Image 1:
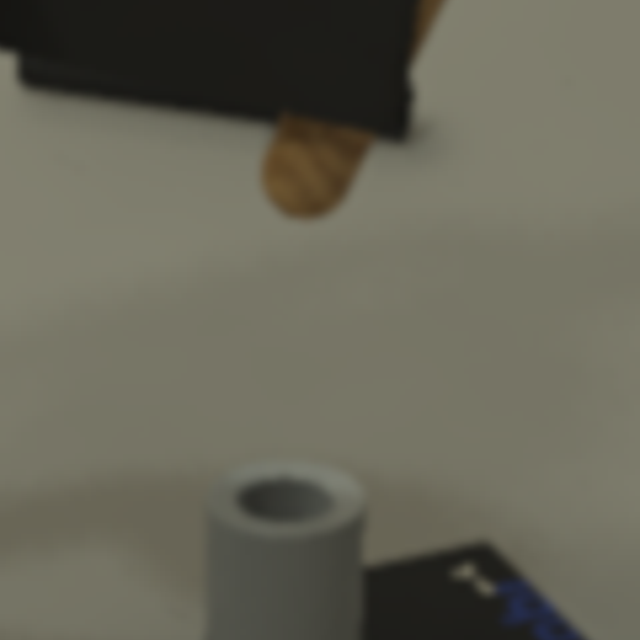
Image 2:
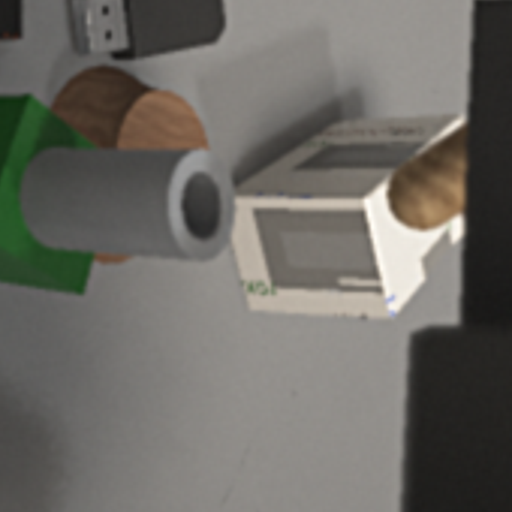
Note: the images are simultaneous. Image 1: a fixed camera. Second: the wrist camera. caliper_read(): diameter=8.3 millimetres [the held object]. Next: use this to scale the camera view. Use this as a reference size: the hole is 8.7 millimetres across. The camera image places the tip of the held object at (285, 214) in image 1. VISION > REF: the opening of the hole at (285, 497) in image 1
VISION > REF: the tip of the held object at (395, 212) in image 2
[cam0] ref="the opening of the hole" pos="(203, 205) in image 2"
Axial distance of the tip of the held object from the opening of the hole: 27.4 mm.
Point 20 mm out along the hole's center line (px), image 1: (290, 291)
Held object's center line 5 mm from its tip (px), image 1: (311, 163)
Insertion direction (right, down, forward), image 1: [-0.03, 0.97, 0.23]
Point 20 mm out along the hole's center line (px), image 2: (339, 207)
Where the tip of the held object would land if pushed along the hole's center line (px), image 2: (202, 210)
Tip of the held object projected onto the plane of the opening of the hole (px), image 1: (278, 497)

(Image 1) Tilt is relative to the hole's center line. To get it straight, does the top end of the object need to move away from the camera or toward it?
Toward

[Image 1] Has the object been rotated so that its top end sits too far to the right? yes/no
yes

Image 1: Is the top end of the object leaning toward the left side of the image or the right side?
Right side

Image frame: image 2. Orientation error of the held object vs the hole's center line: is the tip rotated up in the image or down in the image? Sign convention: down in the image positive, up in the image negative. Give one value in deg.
28.9

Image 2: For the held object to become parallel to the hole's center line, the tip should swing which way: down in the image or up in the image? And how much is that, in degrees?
Up, 28.9°
